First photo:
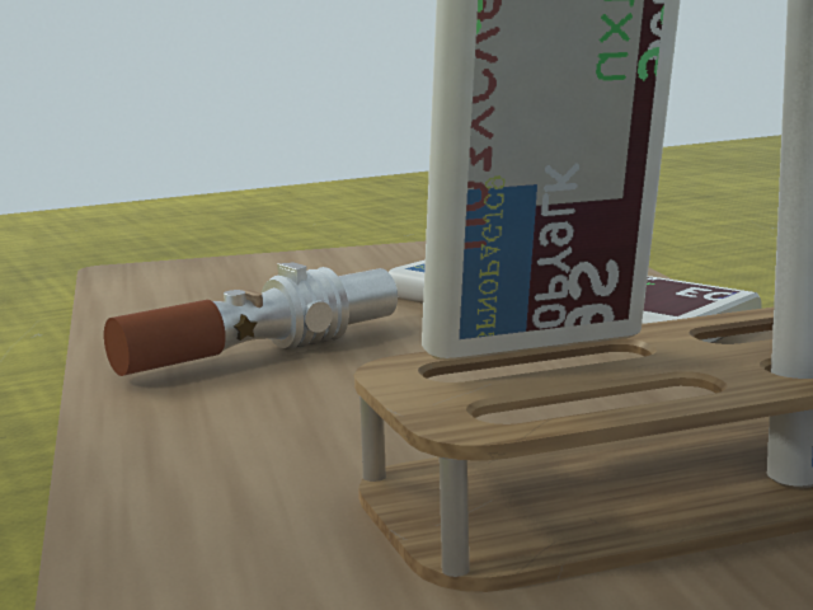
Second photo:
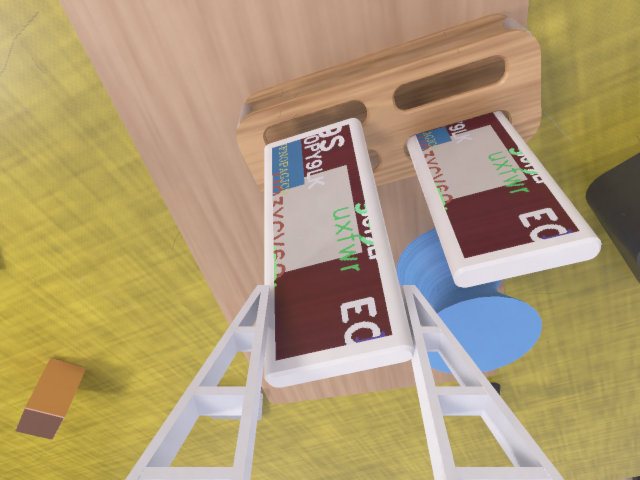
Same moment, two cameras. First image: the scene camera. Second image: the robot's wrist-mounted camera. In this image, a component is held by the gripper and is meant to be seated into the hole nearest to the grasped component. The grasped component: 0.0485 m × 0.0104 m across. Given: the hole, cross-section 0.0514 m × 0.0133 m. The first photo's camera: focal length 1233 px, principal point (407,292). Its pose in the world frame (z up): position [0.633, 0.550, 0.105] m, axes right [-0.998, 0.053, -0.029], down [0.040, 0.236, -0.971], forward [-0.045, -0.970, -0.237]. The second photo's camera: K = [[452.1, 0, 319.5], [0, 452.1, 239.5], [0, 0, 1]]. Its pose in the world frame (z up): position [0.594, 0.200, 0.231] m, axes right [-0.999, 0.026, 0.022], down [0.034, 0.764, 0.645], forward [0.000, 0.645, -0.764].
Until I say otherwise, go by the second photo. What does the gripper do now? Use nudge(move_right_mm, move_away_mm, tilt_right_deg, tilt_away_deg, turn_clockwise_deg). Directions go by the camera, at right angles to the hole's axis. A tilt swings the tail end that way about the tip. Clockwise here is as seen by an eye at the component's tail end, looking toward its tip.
nudge(1.7, -3.3, -3, -9, 0)
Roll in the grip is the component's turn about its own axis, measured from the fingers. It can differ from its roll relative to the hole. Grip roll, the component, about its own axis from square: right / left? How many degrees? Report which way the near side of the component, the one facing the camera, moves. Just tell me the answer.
left, 17.4 degrees
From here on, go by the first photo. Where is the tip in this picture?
(533,340)
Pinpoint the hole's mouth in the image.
(539,359)
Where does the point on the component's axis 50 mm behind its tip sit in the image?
(552,106)
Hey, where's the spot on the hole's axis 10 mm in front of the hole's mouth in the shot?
(539,313)
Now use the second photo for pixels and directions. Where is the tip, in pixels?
(312,138)
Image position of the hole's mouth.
(315,127)
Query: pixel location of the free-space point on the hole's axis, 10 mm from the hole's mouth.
(316,136)
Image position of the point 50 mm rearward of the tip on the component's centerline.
(320,212)
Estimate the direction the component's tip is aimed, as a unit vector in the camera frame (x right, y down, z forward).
[-0.08, -0.76, 0.65]
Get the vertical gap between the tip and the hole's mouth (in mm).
5.1 mm
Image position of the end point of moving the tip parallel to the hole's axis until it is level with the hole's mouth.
(312,133)
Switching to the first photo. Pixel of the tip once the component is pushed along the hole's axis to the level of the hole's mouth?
(533,364)
